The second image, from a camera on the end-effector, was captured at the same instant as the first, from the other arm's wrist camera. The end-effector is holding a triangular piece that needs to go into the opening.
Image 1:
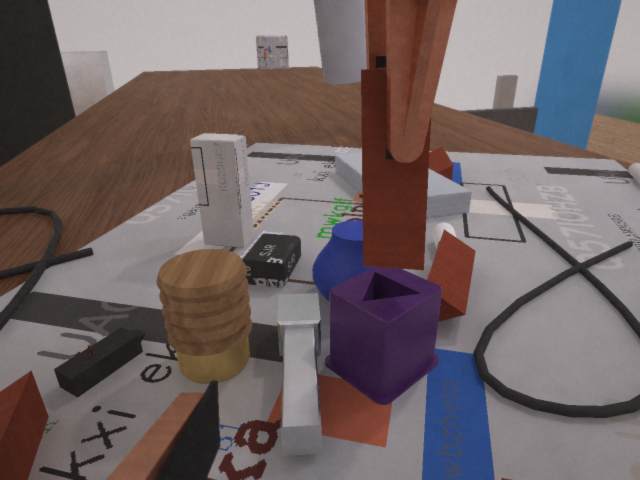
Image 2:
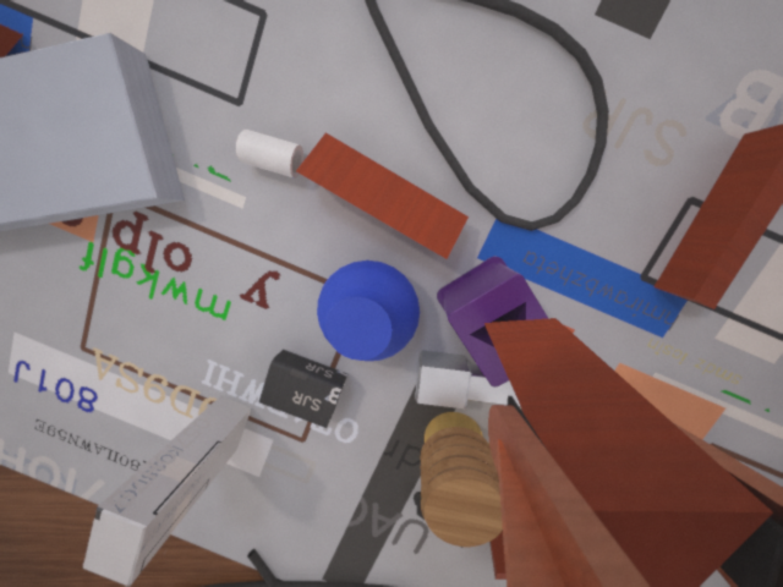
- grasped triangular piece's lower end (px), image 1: (394, 260)
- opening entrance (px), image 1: (385, 288)
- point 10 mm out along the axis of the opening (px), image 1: (387, 264)
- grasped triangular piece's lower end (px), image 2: (520, 339)
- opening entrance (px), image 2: (506, 333)
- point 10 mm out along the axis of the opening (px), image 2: (515, 344)
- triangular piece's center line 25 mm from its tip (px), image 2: (547, 380)
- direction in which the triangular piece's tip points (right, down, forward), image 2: [0.12, -0.23, 0.96]
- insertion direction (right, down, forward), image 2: [0.08, -0.21, 0.98]
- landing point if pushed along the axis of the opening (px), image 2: (509, 326)
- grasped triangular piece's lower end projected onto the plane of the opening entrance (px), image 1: (393, 288)

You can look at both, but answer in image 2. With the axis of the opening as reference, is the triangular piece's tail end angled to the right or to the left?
left

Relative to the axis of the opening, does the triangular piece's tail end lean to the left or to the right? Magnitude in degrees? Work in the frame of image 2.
3 deg left

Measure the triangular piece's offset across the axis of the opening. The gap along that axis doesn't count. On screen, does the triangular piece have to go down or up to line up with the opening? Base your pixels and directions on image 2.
Down

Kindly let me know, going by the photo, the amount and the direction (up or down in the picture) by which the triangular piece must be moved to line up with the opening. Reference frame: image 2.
Down, 2.4 mm

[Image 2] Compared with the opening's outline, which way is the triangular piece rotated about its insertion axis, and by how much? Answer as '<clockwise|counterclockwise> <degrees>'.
clockwise 27

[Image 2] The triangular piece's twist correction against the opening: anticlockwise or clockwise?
The twist correction is anticlockwise.

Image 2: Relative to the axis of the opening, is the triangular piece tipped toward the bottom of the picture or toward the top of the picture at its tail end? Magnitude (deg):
1 deg down
